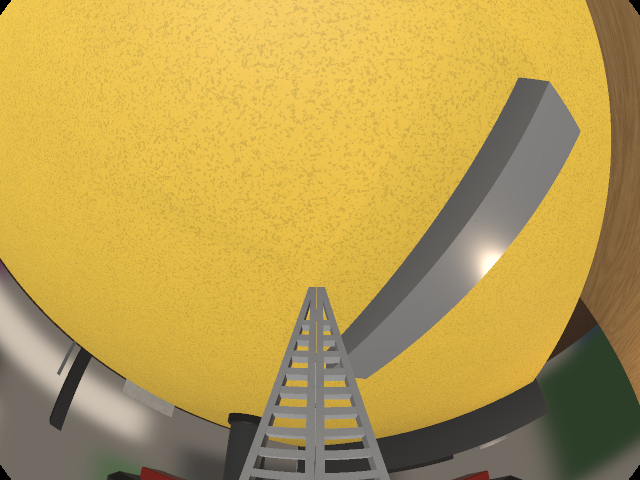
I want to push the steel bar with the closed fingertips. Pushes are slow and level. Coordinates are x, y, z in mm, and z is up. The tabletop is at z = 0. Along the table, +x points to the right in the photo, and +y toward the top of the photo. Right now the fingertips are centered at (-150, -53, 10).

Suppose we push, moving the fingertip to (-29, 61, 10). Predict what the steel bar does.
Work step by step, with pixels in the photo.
The push goes from (316, 289) to (542, 120).
In the photo, it goes mostly right.
The center of mass is at (439, 275).
The push's line passes above the center of mass.
Pushing right, above the center of mass, turns it clockwise.
Answer: It slides, and turns clockwise by about 10° (seen from above).
